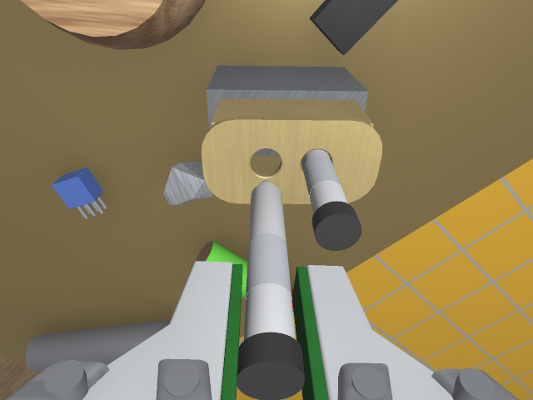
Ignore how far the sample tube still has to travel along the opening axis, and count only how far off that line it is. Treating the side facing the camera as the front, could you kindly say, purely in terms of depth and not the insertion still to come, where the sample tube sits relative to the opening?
Behind it
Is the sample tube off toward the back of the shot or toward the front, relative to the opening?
Toward the back
